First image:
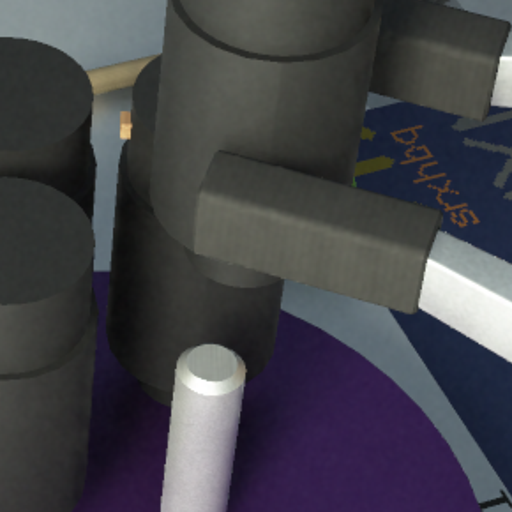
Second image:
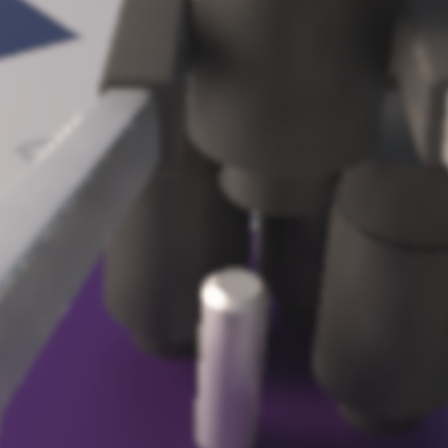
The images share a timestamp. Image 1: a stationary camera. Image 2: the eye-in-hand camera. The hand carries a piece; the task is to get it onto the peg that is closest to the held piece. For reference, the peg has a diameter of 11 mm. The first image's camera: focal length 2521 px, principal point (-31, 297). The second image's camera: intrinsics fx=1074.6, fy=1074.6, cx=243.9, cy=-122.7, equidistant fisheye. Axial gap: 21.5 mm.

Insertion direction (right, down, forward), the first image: [-0.02, 0.69, 0.72]
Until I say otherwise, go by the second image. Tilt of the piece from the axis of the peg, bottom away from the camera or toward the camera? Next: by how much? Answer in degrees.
0°
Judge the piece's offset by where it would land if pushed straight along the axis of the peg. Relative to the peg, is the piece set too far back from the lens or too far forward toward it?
Too far forward toward the lens, 1 mm.
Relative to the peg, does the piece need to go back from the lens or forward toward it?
Back from the lens, 1 mm.
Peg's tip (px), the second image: (237, 285)
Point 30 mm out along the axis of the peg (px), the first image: (229, 227)
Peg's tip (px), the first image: (211, 362)
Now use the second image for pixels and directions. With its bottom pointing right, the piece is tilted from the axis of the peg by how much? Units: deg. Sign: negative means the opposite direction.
0
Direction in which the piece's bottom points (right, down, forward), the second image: [-0.06, 0.96, 0.28]
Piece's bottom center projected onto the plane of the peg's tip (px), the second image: (269, 290)
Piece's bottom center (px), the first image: (242, 246)
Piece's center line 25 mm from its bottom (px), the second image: (291, 44)
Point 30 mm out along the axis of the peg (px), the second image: (248, 134)
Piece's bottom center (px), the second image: (278, 185)
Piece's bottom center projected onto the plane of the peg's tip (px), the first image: (229, 342)
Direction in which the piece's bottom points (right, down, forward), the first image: [-0.02, 0.69, 0.72]
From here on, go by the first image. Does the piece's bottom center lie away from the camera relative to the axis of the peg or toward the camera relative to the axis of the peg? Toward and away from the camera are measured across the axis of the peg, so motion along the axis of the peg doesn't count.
Away
